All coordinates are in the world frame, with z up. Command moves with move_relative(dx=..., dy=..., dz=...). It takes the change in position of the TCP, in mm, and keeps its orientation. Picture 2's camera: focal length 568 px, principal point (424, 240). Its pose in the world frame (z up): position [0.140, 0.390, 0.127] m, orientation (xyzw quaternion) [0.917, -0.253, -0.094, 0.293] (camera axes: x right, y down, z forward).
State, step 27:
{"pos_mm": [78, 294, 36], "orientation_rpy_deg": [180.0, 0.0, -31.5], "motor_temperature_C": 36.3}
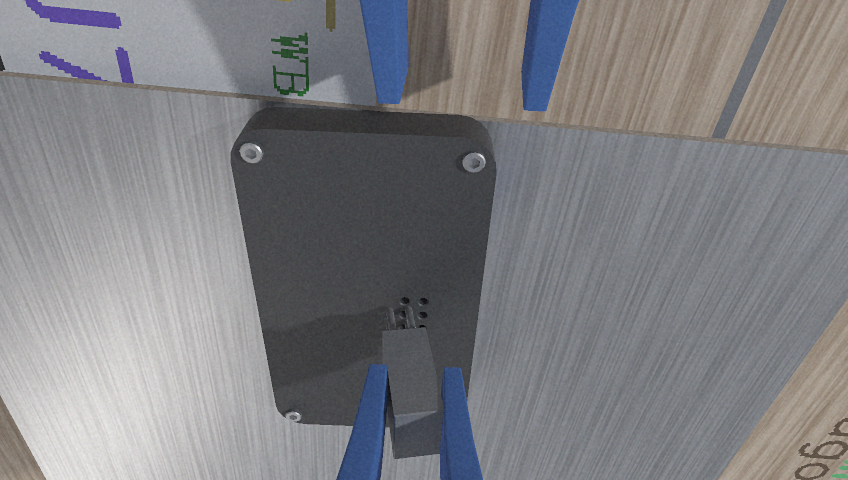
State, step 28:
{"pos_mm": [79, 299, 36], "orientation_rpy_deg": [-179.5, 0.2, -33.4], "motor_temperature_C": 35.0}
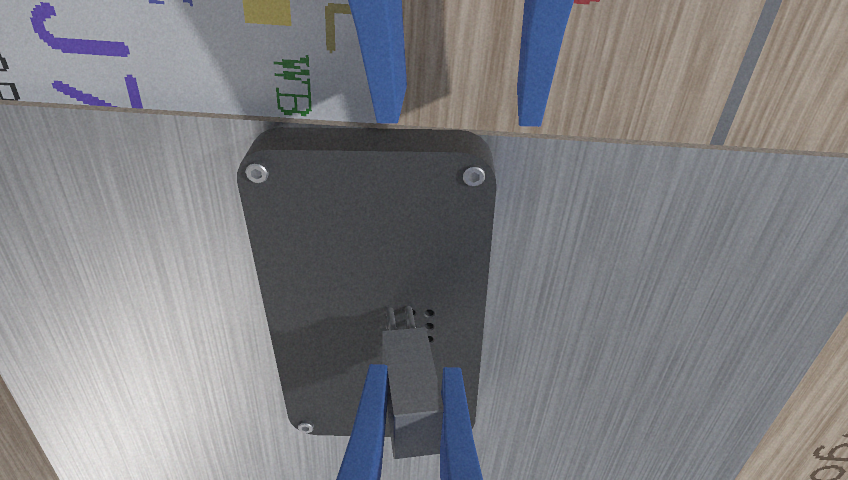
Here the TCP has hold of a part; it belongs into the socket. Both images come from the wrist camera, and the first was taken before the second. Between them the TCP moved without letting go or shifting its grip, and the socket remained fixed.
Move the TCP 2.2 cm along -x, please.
move_relative(dx=-22, dy=0, dz=0)
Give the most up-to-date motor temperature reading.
35.0 C
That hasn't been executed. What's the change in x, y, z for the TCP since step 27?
[1, 5, 0]
